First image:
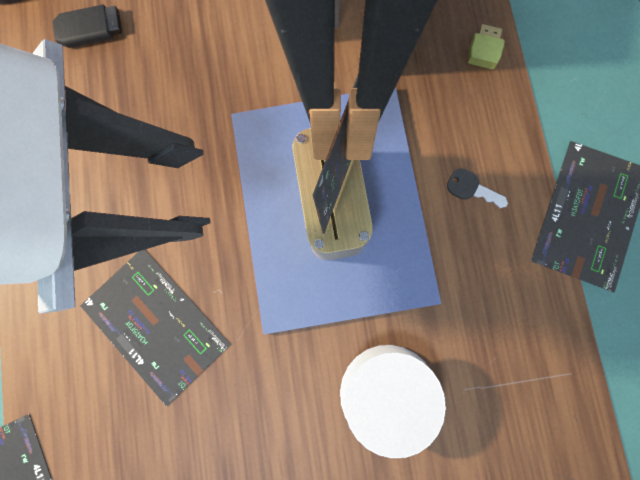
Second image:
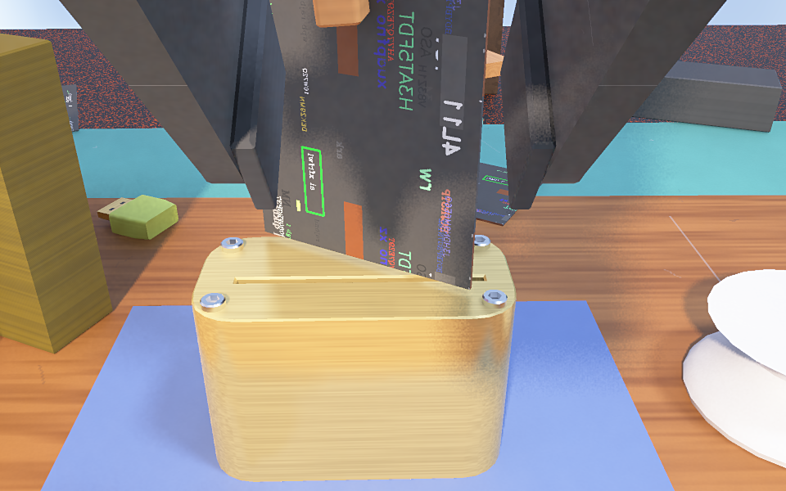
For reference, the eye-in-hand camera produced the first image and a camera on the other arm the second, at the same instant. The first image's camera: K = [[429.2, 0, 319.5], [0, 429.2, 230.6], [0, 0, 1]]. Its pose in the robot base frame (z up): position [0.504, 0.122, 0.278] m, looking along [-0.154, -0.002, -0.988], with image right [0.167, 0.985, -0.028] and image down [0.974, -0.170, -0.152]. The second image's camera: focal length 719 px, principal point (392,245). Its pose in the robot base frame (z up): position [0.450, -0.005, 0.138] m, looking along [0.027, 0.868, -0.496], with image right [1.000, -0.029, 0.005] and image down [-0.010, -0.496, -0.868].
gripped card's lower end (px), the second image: (361,258)
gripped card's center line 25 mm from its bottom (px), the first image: (340,173)
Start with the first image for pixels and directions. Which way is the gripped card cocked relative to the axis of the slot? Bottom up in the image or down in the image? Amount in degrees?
0°
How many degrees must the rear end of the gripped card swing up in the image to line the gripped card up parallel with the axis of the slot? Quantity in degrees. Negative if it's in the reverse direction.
0
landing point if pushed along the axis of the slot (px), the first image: (340,187)
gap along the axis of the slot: 1 mm
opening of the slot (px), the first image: (327,189)
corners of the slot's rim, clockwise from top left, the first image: (317,142), (321,142), (338,238), (334,238)
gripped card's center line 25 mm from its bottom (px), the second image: (358,158)
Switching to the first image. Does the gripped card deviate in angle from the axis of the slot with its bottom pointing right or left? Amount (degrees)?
1° right
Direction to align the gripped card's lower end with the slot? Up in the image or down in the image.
down
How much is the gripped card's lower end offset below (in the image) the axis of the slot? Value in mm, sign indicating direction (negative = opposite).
-1
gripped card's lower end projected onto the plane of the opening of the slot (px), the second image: (361,262)
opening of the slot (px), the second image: (360,278)
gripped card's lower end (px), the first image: (340,187)
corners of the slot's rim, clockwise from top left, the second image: (239,278), (481,275), (482,279), (237,282)
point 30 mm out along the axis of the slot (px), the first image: (327,173)
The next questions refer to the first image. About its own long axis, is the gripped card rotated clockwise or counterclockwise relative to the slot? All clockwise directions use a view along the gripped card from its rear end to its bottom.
clockwise
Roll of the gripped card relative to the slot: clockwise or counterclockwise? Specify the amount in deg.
30° clockwise
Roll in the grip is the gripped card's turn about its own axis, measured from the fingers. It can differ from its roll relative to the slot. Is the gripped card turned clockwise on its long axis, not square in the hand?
yes
